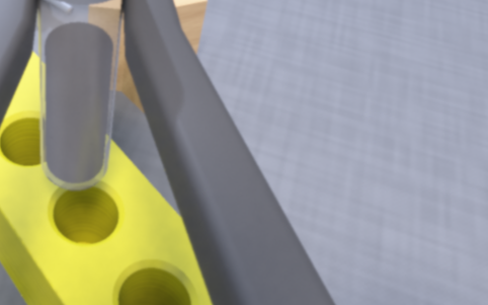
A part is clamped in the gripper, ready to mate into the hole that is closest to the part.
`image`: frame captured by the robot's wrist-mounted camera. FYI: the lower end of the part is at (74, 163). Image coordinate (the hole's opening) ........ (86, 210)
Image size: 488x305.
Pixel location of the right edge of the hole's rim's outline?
(119, 212)
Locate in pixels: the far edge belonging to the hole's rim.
(87, 182)
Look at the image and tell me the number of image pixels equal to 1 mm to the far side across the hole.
3.5
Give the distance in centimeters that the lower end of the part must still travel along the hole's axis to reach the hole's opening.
2.1 cm
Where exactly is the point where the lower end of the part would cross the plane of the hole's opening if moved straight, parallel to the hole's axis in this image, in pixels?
(72, 214)
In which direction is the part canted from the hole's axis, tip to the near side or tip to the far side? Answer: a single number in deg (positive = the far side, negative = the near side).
0
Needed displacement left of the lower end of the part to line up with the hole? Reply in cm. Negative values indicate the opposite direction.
-0.3
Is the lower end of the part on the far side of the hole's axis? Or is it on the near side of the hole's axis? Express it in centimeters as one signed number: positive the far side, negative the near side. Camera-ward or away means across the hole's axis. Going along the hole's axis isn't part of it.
-0.1
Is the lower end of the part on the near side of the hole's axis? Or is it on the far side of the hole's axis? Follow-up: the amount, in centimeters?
0.1 cm to the near side
